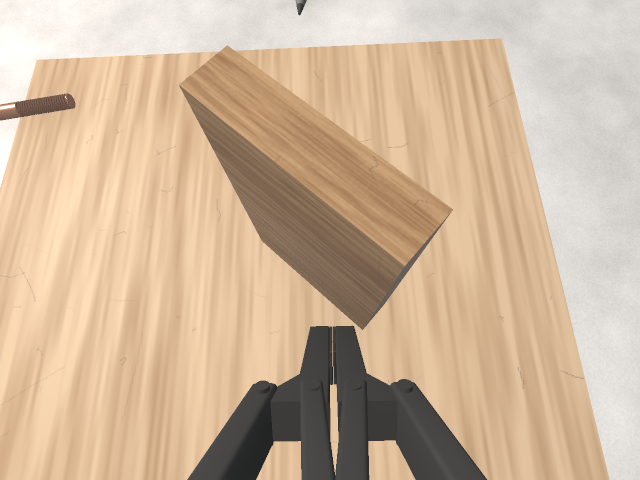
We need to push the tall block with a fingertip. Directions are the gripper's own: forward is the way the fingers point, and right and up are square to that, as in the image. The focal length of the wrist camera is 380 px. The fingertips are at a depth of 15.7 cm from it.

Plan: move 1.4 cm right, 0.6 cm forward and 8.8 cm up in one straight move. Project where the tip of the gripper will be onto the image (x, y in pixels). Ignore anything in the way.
(366, 118)

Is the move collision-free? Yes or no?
No
